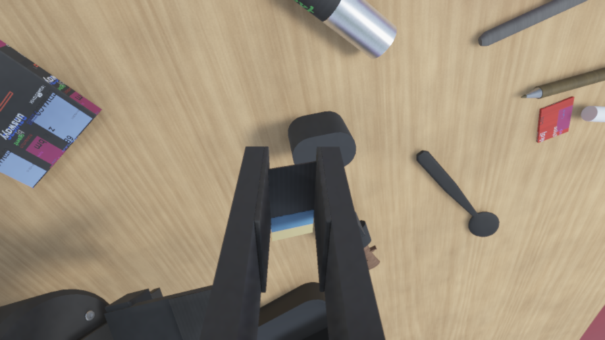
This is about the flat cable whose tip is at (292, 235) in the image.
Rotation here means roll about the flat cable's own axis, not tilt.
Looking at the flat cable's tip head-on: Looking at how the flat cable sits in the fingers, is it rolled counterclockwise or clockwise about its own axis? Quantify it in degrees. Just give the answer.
Clockwise, 16°

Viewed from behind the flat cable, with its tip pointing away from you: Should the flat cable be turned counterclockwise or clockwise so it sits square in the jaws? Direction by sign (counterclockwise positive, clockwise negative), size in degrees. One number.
-16

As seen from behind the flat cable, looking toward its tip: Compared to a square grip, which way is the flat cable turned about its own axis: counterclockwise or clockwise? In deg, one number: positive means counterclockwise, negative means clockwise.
16

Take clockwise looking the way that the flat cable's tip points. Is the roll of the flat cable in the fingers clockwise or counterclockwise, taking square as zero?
Counterclockwise
